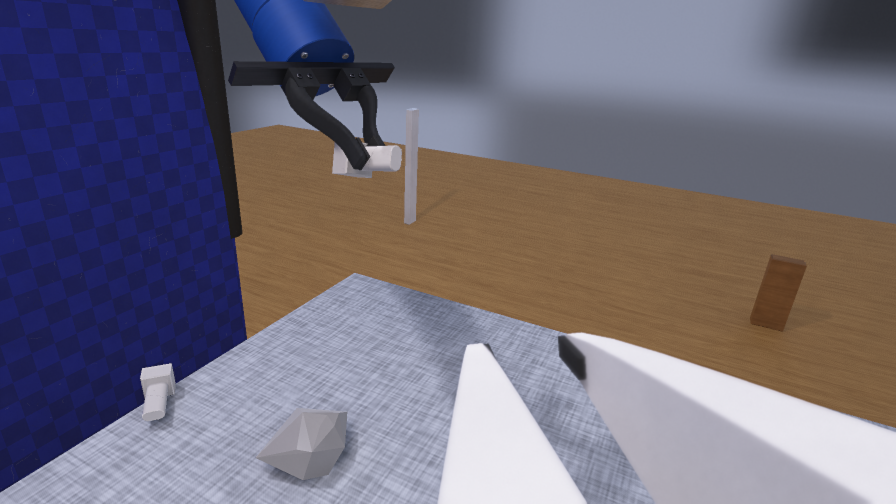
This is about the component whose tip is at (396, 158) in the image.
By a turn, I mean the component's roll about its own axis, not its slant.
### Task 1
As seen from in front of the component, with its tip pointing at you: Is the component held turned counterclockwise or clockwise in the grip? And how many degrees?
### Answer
Clockwise, 15°
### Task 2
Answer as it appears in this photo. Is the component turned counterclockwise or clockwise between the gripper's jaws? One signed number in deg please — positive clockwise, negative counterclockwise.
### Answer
15
